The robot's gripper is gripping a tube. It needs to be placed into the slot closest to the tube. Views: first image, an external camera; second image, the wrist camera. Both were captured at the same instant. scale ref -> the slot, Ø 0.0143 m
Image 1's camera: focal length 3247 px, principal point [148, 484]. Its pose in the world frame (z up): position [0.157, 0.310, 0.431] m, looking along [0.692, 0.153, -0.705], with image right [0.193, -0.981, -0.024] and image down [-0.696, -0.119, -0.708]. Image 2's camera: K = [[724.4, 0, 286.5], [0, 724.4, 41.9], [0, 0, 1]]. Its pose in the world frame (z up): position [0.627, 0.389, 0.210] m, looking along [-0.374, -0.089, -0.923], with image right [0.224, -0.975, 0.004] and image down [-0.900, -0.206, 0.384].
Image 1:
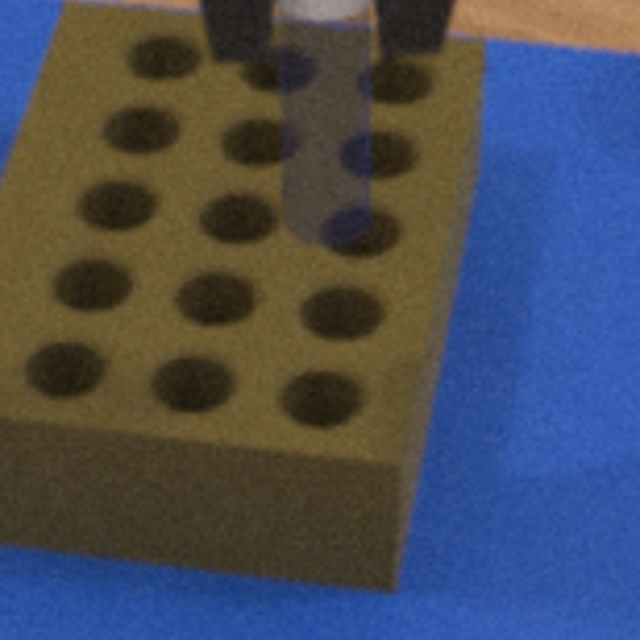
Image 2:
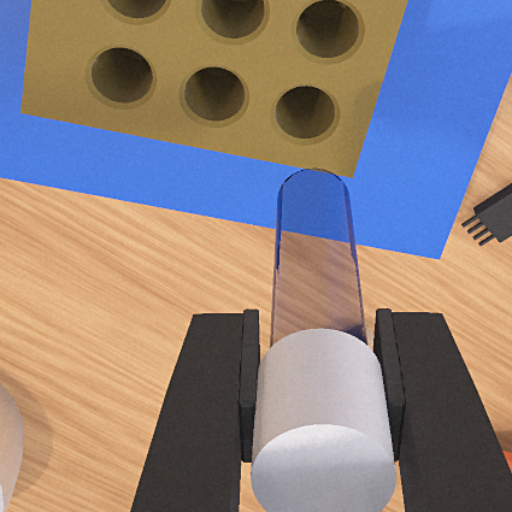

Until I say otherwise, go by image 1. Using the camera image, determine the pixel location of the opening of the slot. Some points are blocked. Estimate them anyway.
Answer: [321, 394]
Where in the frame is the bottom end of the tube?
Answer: [327, 223]
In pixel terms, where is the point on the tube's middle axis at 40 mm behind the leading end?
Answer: [324, 14]
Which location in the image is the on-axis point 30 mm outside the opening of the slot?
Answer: [323, 259]
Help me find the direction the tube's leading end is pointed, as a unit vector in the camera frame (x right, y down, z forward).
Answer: [0.05, 0.74, 0.67]
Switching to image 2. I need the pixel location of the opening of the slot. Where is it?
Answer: [305, 115]
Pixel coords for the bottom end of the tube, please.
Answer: [313, 197]
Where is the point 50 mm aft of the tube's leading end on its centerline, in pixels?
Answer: [321, 413]
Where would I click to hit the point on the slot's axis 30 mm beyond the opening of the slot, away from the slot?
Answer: [309, 187]
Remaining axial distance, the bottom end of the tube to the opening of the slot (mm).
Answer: 36.1 mm
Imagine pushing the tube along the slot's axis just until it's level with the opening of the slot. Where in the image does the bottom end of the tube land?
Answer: [307, 108]
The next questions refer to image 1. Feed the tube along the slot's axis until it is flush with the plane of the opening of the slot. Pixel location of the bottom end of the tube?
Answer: [324, 387]
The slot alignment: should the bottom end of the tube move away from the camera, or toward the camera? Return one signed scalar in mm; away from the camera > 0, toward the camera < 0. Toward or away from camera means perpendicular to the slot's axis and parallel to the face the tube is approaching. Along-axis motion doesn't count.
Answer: -1.8
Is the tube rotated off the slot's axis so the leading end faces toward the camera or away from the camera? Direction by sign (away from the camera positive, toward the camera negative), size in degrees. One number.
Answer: -3
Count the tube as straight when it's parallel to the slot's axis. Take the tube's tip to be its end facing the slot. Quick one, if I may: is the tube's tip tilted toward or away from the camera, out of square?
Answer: Toward
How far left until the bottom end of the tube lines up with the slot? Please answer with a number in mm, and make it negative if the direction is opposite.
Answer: 0.4
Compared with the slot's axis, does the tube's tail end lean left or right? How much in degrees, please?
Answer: left, 1°
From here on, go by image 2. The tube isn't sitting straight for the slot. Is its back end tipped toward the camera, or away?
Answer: Toward
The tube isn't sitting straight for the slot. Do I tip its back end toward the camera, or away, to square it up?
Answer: Away
